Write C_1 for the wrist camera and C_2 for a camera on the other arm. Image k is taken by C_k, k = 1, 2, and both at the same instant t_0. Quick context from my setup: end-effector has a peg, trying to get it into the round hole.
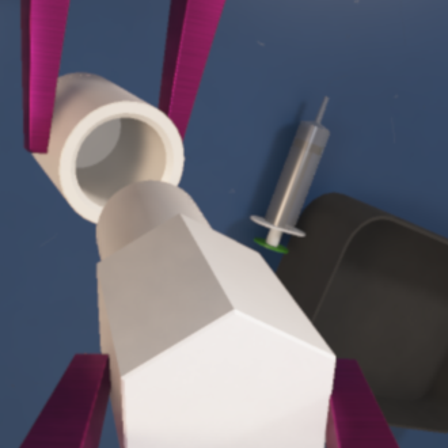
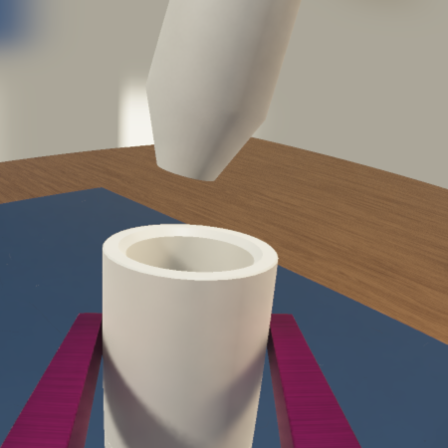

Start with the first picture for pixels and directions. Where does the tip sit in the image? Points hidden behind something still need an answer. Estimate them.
x=141, y=211

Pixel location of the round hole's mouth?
x=123, y=165

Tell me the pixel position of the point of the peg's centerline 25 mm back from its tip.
x=152, y=239

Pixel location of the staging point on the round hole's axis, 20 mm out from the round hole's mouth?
x=143, y=183

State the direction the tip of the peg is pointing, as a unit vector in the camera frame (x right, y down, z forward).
[-0.25, -0.45, 0.86]

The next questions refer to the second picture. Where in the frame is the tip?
x=185, y=171

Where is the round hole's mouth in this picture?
x=190, y=247

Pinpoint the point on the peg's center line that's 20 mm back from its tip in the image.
x=207, y=96

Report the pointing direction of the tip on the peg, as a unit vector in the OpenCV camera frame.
[-0.27, 0.90, 0.35]

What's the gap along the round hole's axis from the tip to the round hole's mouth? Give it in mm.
16.9 mm

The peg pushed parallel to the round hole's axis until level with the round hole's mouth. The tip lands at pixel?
x=182, y=235

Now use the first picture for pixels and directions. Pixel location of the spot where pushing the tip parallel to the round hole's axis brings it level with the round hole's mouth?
x=124, y=194

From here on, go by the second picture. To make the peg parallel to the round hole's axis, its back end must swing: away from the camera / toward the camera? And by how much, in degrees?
0 degrees

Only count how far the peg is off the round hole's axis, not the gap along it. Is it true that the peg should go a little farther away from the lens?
No

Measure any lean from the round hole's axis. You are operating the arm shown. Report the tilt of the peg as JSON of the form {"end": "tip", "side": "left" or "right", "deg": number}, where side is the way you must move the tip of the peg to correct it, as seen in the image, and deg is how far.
{"end": "tip", "side": "right", "deg": 12}

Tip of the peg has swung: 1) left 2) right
1

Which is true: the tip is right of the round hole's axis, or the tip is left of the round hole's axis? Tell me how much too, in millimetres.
2.4 mm left

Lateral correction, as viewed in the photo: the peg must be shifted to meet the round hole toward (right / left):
Right
